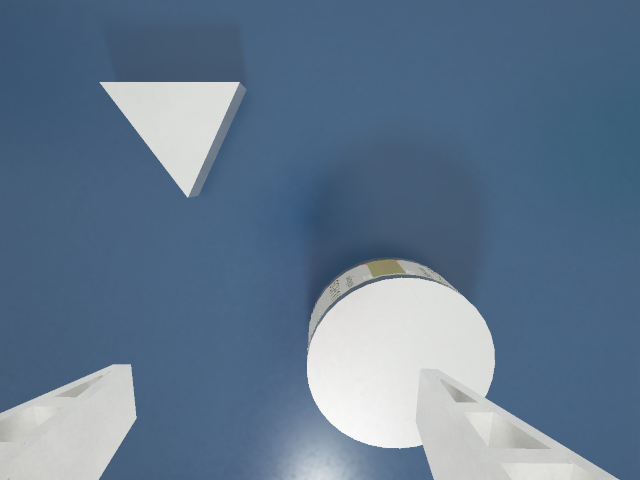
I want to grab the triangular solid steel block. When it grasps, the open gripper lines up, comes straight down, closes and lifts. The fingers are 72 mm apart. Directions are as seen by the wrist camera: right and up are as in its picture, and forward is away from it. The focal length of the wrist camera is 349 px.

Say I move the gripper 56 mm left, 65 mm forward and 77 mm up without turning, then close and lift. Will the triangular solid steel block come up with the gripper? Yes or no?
No
